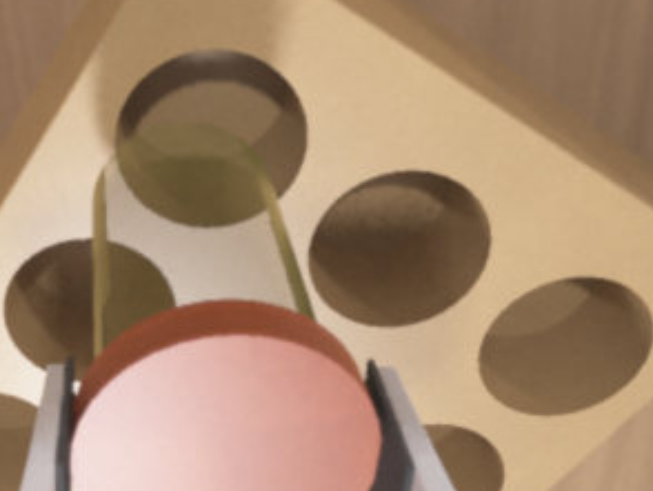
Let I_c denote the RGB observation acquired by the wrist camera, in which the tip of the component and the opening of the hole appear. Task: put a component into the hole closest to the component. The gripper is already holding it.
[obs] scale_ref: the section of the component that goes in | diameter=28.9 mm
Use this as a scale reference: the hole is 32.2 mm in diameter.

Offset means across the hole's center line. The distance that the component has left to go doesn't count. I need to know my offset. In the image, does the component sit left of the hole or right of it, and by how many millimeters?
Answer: Left of it, 5.7 mm
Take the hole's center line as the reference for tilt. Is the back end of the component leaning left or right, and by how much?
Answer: Right, 2.5°
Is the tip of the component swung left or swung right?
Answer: It's swung left.
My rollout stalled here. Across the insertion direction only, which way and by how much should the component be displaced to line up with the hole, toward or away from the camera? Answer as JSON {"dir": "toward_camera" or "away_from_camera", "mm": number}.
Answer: {"dir": "toward_camera", "mm": 4.2}
